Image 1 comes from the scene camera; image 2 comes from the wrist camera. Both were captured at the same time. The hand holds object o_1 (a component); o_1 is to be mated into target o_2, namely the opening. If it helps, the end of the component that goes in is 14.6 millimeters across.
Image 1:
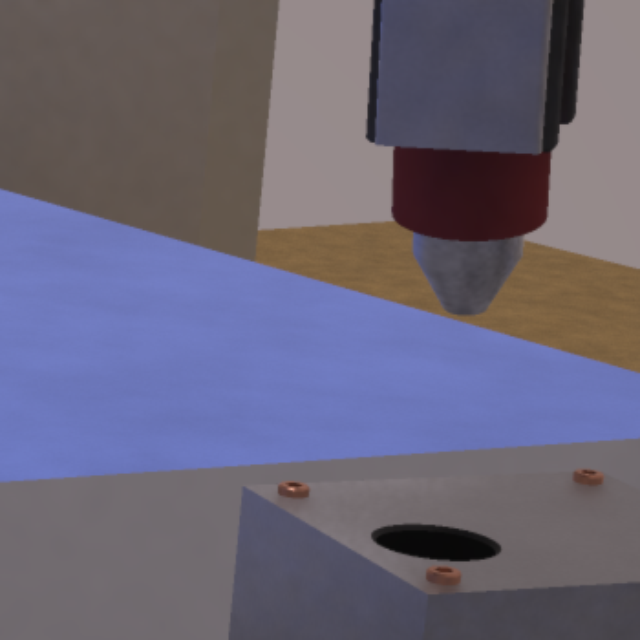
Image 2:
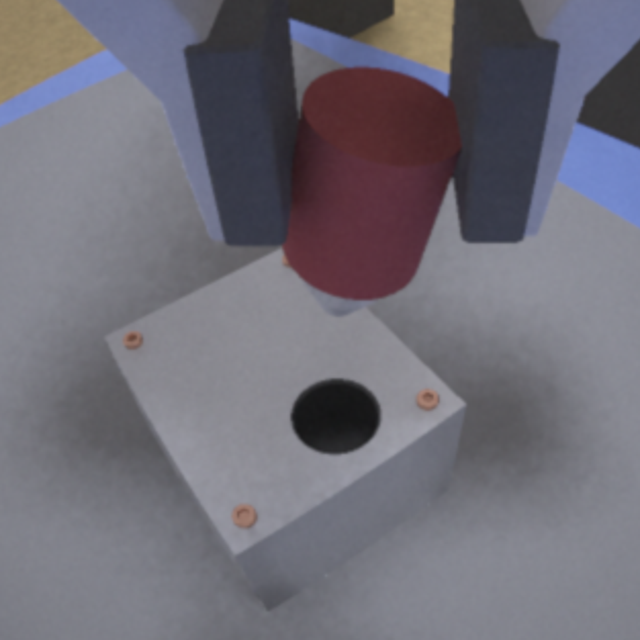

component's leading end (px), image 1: x=465, y=307
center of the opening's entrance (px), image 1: x=436, y=542
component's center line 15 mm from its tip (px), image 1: x=469, y=203
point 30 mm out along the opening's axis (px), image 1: x=459, y=331
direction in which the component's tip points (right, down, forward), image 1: [0.04, 0.89, 0.45]
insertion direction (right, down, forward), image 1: [-0.06, 0.96, 0.28]
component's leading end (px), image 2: x=337, y=302
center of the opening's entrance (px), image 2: x=335, y=415
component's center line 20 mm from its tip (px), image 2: x=359, y=212
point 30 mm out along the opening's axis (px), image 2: x=326, y=319
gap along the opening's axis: 33.8 mm
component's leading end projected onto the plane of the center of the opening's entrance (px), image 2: x=345, y=413
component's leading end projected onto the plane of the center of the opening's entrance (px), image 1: x=437, y=546

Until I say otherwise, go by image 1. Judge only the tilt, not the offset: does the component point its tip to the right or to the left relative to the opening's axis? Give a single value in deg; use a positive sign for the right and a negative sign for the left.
4

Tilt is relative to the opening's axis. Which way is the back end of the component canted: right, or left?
It's canted left.

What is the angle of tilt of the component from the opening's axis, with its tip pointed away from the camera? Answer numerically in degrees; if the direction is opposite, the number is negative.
12

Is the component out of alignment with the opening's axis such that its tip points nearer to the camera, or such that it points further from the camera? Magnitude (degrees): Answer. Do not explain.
12 degrees further
